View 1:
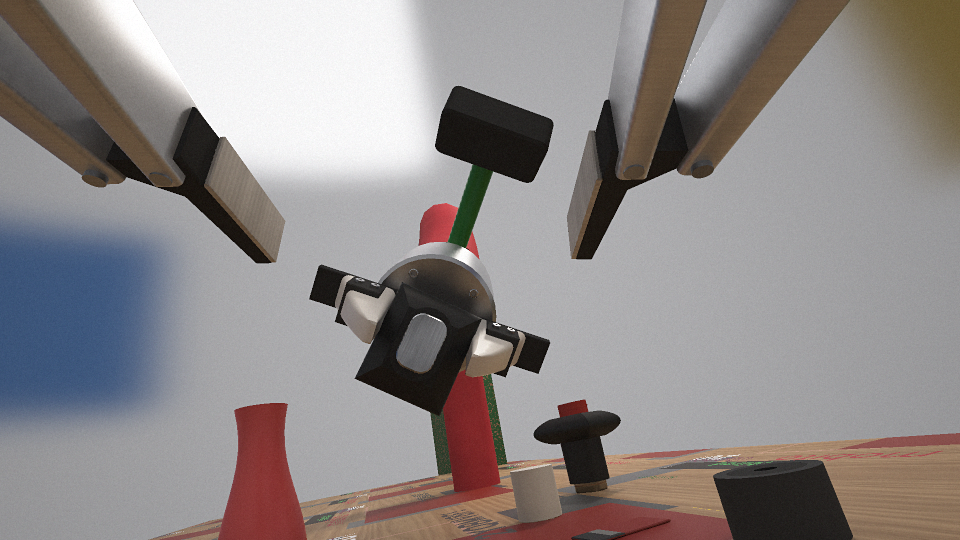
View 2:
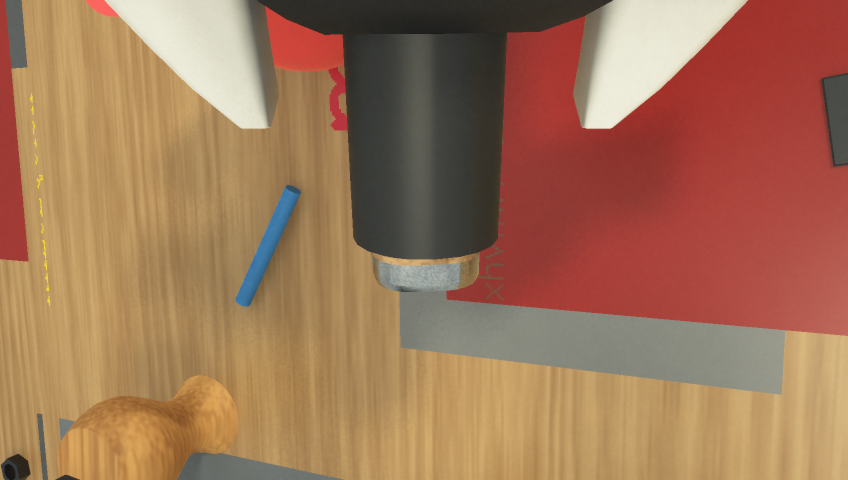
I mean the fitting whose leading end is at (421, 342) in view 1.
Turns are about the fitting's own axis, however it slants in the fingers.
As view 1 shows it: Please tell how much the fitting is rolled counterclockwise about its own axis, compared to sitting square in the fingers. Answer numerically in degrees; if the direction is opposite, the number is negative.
-6
